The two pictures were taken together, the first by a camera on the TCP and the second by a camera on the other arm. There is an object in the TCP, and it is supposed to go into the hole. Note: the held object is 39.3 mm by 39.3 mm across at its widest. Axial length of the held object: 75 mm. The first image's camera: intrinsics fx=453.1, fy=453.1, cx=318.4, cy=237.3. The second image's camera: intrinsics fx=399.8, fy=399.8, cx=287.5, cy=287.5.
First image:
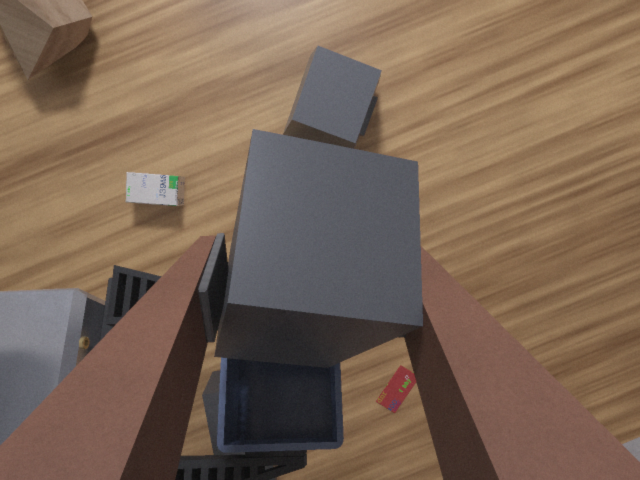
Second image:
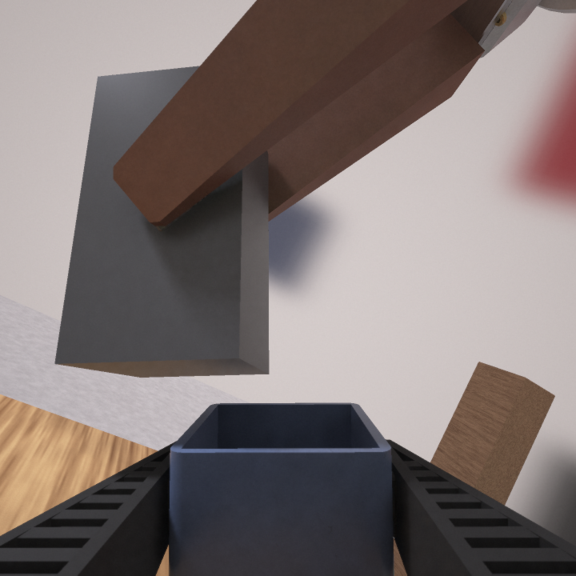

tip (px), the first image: (277, 306)
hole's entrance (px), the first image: (280, 383)
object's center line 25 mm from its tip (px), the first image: (290, 287)
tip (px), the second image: (179, 369)
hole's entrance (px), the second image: (282, 422)
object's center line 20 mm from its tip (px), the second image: (184, 293)
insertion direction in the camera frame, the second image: [0.01, 1.00, -0.07]
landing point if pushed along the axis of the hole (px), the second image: (179, 422)
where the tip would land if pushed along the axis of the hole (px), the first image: (279, 313)
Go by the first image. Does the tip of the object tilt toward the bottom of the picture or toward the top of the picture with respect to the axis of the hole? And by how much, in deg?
1 degree down
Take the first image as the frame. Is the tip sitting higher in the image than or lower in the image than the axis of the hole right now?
higher
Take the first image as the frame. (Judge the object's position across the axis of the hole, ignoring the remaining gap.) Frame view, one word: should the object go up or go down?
down
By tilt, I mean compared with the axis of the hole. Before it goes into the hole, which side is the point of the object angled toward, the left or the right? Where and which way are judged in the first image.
It's angled toward the left.
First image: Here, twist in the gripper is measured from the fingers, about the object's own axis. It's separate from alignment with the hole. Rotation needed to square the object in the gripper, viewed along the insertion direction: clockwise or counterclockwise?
Counterclockwise
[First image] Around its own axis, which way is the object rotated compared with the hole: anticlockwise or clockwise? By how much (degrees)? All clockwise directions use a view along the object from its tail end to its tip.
5 degrees clockwise
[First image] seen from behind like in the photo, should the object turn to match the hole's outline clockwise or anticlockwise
anticlockwise
